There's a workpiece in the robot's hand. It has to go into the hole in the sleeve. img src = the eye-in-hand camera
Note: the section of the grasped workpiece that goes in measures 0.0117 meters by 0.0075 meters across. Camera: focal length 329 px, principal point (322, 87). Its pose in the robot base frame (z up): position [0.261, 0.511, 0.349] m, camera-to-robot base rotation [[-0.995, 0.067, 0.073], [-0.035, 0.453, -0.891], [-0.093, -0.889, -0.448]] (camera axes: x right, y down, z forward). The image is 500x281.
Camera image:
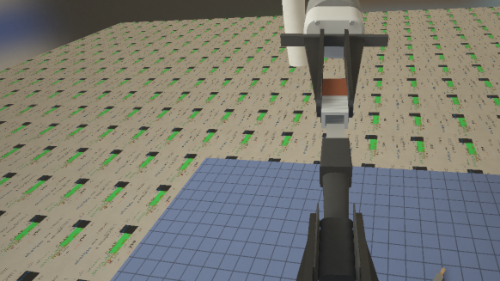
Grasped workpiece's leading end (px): (335, 128)
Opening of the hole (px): (334, 120)
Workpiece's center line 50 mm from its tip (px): (335, 186)
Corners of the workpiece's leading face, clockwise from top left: (327, 123), (343, 123), (343, 132), (326, 132)
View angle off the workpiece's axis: 39°
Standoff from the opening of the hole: 0.59 cm
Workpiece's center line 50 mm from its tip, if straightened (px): (335, 186)
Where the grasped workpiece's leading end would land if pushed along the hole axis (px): (335, 122)
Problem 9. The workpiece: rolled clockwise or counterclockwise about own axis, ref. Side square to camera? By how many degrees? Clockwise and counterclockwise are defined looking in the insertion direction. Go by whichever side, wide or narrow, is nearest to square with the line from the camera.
Clockwise, 1°
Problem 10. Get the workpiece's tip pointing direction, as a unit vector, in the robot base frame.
[0.00, -1.00, 0.08]
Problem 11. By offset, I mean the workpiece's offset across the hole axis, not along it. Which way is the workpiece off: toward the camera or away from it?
Away from the camera, 1.7 mm.
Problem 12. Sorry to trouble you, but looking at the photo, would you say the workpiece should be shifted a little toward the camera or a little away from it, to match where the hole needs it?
toward
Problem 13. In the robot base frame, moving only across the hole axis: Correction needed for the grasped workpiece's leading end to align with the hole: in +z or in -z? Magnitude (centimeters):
+z, 0.17 cm
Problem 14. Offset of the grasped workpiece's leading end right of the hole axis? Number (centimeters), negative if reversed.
+0.03
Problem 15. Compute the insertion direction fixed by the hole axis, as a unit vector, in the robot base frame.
[0.00, -1.00, 0.08]
